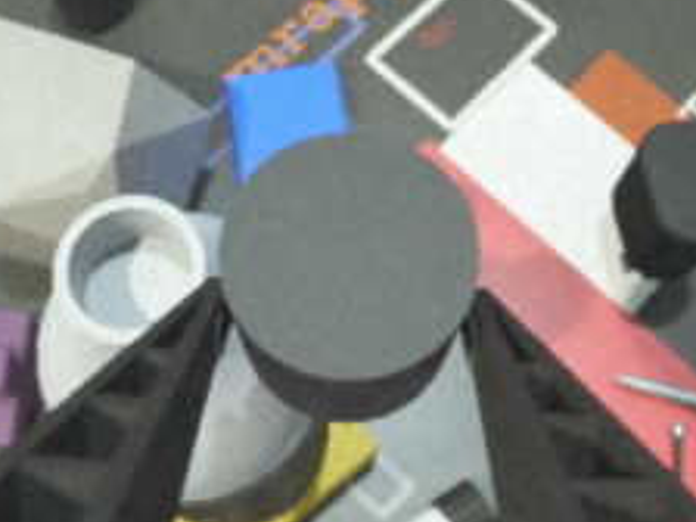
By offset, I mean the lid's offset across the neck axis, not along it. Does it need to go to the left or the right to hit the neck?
left

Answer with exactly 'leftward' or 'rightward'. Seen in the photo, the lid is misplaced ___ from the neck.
rightward

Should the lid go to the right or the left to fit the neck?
It should go to the left.

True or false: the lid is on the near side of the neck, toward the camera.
True

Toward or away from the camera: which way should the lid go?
Away from the camera
